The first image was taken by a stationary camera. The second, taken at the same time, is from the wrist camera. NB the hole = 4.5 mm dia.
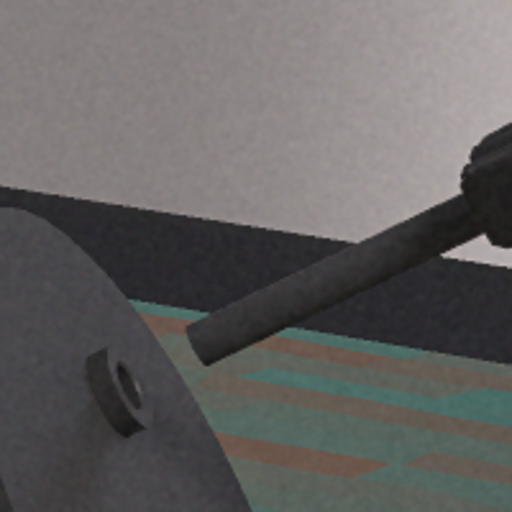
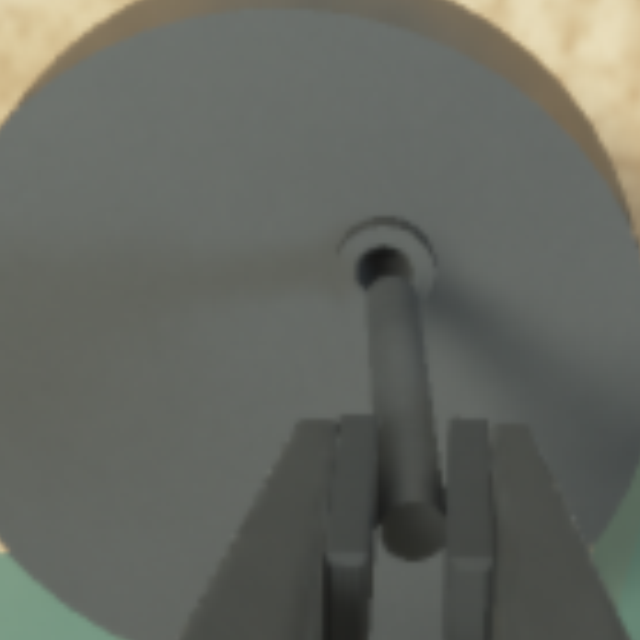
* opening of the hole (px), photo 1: (130, 386)
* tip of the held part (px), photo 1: (196, 346)
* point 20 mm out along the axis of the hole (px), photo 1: (324, 296)
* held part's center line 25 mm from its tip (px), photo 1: (445, 226)
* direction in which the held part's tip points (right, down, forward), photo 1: [-0.82, 0.46, 0.34]
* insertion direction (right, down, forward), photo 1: [-0.81, 0.44, 0.39]
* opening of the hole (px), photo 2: (384, 273)
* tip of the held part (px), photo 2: (392, 300)
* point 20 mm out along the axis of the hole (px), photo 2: (375, 378)
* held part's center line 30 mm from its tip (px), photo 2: (409, 484)
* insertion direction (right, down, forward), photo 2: [0.09, -0.47, 0.88]
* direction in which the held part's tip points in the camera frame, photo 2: [0.03, -0.47, 0.88]
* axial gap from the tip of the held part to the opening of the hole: 7.1 mm
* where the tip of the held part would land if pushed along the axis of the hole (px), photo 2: (394, 266)
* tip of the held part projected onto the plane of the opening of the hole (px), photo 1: (128, 377)

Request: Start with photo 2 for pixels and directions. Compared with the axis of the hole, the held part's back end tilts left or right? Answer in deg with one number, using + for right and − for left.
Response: 4

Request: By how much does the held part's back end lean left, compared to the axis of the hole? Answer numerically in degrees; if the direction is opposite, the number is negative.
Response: -4

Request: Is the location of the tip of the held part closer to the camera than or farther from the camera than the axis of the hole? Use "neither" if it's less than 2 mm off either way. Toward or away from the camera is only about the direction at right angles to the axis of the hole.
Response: neither

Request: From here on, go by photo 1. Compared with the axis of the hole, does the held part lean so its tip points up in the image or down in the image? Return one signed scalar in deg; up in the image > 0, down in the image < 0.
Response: -1
